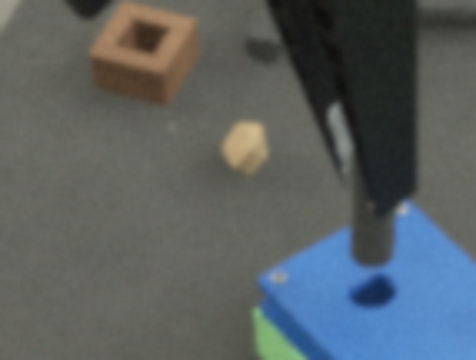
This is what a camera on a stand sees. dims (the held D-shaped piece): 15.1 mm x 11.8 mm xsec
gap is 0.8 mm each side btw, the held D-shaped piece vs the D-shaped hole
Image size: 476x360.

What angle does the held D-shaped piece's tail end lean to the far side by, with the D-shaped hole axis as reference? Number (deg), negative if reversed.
0
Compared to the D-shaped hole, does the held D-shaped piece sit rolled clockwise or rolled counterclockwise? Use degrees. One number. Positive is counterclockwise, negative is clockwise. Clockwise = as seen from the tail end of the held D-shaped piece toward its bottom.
0
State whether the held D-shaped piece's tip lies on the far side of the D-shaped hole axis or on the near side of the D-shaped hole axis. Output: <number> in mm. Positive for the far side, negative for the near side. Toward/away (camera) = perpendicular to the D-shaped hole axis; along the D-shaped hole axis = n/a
-0.2
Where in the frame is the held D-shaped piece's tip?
(372, 251)
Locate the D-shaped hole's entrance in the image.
(371, 288)
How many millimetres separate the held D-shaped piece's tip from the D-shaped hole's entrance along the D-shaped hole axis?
17.2 mm
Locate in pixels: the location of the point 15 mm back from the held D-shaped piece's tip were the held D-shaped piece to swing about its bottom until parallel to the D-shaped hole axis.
(372, 217)
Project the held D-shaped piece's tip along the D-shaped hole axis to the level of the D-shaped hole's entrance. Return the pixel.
(371, 289)
